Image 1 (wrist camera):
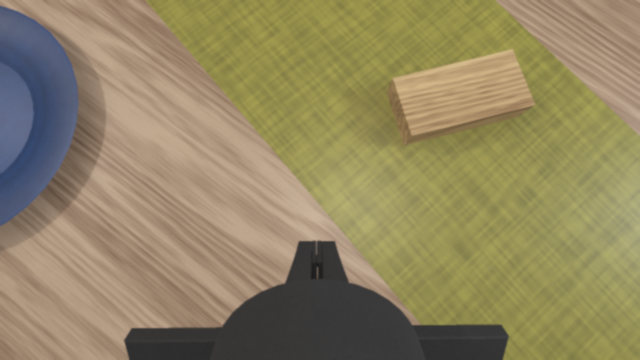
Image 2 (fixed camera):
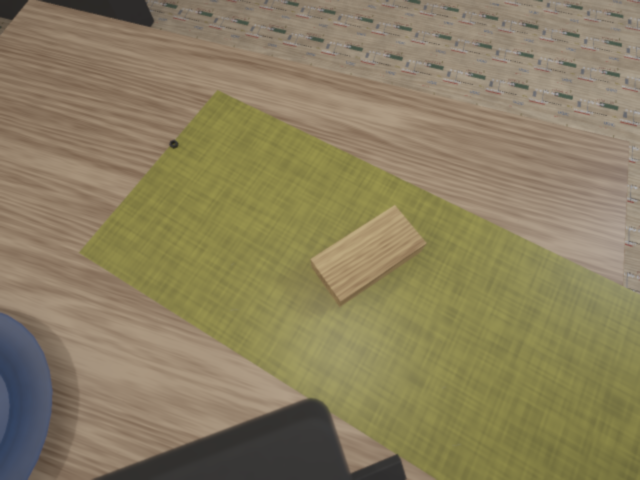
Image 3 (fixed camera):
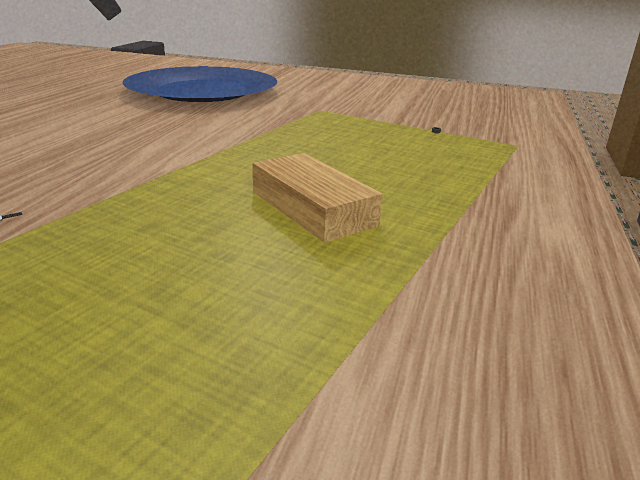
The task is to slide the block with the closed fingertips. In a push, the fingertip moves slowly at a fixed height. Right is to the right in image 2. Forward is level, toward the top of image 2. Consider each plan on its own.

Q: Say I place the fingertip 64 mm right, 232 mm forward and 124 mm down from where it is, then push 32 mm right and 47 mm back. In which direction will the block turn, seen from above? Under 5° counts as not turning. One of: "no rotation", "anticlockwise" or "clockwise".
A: clockwise

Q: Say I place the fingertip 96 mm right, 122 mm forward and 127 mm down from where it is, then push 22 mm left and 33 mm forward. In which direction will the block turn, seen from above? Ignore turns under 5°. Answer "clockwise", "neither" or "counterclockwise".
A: clockwise

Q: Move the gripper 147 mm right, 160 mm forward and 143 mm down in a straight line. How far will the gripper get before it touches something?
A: About 247 mm

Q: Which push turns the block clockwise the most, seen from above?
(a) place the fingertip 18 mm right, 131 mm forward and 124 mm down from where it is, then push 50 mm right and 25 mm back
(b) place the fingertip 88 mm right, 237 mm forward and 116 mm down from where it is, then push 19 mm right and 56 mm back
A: (b)

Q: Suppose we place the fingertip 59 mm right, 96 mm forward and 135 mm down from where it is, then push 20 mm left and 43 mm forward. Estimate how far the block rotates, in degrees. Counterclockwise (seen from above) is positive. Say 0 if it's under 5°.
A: -19

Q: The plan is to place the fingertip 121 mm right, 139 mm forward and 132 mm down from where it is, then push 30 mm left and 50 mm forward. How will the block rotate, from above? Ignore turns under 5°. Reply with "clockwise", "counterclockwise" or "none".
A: counterclockwise

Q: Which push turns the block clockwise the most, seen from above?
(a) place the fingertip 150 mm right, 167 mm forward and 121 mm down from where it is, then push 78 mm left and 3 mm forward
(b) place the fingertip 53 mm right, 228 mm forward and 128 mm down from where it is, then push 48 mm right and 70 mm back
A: (b)

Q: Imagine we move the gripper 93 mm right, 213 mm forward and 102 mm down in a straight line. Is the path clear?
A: Yes.

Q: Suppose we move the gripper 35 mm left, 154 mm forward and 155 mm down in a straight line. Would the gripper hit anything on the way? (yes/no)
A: yes
